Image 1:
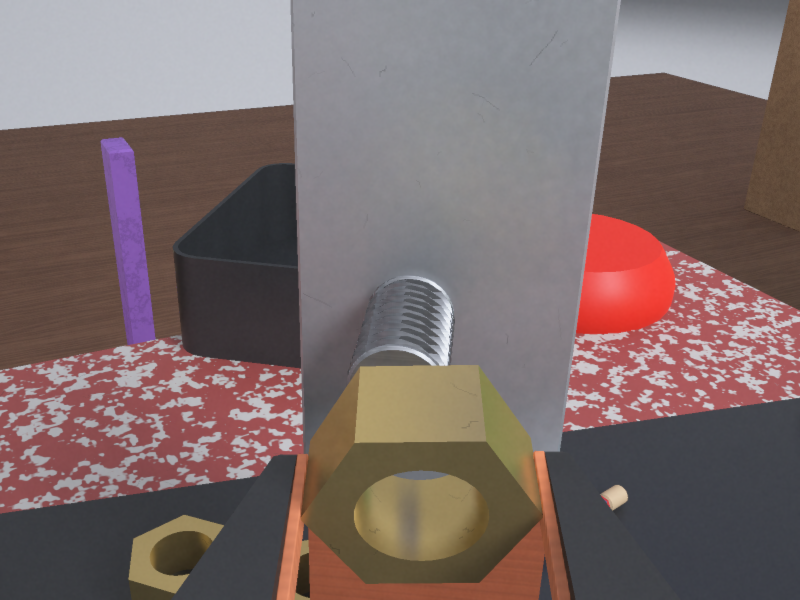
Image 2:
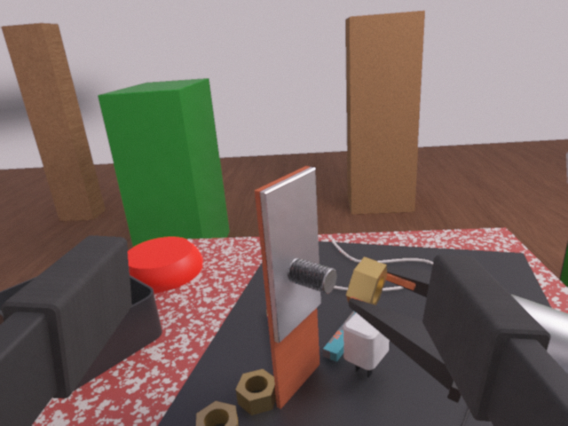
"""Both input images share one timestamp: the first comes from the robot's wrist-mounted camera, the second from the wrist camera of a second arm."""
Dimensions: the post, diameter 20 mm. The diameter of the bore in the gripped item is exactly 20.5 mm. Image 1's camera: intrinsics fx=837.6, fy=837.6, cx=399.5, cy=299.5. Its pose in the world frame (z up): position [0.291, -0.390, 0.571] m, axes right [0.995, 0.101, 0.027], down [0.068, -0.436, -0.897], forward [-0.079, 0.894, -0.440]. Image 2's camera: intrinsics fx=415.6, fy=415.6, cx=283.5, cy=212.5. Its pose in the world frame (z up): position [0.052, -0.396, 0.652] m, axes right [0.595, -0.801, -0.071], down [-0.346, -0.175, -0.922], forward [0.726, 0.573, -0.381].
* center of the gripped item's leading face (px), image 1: [420, 437]
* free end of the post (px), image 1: [396, 391]
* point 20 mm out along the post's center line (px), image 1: [383, 455]
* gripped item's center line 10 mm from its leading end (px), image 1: [420, 482]
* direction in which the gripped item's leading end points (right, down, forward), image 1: [0.01, -0.58, 0.82]
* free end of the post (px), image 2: [330, 281]
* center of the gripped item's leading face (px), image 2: [356, 281]
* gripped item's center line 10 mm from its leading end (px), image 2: [369, 286]
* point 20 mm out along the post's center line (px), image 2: [354, 288]
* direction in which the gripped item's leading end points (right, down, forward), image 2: [-0.85, -0.29, 0.43]
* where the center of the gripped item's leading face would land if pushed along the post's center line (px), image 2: [334, 274]
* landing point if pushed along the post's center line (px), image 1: [427, 381]

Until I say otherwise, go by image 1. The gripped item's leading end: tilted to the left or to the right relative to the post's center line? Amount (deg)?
left, 6°

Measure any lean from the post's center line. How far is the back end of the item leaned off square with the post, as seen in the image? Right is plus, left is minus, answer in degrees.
6°

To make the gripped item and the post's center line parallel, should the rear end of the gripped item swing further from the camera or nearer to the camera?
nearer

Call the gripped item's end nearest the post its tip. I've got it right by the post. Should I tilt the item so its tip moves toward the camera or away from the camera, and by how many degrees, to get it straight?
Tip away from the camera, 9°

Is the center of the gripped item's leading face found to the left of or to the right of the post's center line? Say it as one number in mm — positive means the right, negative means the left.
6

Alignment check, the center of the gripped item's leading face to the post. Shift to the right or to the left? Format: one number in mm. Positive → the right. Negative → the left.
-6

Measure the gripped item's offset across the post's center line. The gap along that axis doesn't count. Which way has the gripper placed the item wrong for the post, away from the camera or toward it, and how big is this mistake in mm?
Toward the camera, 3 mm.

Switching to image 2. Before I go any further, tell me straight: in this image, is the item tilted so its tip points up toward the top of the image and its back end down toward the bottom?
Yes

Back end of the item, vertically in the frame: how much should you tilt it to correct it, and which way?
4°, up
